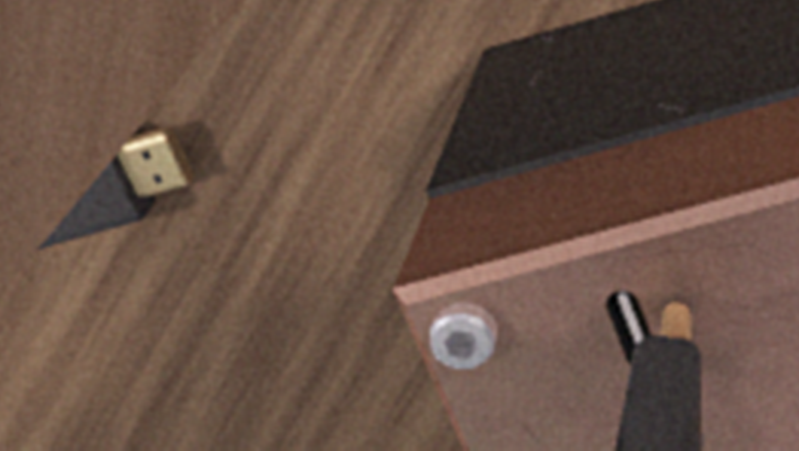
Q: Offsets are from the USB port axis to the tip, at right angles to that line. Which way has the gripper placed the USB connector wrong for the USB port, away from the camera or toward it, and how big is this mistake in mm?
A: Toward the camera, 0.7 mm.

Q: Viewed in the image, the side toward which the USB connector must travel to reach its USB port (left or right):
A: Left

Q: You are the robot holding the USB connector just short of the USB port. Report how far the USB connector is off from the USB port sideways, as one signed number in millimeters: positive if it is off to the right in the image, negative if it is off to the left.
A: +4.2 mm

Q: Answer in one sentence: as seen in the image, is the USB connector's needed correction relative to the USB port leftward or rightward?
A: Its needed correction is leftward.

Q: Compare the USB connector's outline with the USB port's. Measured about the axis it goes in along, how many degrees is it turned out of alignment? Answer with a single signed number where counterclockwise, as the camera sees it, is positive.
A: -18 degrees

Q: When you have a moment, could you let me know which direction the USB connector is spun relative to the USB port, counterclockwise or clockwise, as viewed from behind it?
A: Clockwise

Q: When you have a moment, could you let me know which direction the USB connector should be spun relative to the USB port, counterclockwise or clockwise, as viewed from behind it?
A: Counterclockwise

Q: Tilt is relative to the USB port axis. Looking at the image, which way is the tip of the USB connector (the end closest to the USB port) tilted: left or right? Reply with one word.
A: right

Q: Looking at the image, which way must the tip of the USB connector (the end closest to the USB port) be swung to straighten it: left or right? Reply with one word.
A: left

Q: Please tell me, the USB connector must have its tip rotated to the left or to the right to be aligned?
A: To the left.
